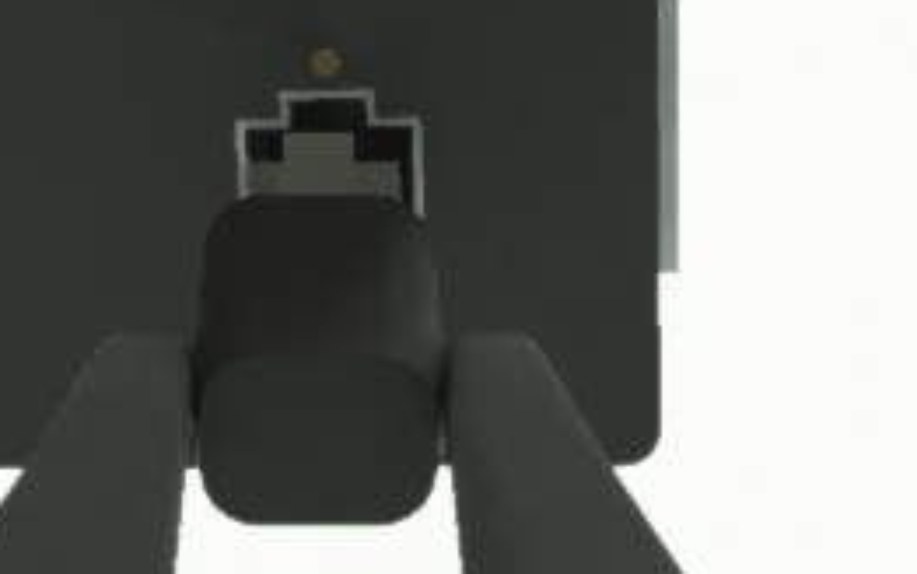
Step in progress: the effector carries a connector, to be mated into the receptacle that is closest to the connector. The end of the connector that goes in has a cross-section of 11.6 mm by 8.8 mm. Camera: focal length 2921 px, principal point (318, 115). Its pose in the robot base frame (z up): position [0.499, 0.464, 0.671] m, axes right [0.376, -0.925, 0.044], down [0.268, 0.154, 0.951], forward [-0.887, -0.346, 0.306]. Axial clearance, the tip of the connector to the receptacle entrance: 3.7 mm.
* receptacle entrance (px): (330, 174)
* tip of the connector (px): (318, 204)
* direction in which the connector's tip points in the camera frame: [0.00, -0.29, 0.96]
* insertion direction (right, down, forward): [0.09, -0.31, 0.95]
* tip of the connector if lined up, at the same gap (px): (326, 191)
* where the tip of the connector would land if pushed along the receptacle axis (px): (322, 188)
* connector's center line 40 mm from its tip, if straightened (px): (259, 430)
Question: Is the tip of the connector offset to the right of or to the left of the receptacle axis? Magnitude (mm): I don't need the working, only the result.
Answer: left, 0.3 mm
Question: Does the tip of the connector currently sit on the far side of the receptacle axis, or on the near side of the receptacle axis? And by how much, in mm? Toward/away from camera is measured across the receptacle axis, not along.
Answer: far side, 1.2 mm
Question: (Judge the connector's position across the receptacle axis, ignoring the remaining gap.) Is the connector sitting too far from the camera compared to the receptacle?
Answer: Yes
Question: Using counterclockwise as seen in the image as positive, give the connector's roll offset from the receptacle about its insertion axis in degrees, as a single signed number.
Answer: -2
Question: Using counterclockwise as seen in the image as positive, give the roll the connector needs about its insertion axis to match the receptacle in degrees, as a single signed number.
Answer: 2
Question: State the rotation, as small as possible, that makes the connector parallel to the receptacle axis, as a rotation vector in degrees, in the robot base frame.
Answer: [0, -1, 5]
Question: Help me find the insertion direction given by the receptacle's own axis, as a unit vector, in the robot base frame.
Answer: [-0.89, -0.46, 0.00]
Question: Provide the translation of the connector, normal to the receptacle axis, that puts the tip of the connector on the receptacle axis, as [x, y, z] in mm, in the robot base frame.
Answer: [0.3, -0.5, -1.0]
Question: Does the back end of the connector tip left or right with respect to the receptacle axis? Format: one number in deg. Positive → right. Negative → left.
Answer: 5
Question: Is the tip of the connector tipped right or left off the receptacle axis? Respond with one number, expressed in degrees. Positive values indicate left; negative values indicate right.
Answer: 5
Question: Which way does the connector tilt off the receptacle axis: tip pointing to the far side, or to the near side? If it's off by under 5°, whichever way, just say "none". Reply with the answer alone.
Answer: none
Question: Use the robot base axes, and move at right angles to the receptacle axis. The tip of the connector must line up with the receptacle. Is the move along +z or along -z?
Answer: -z
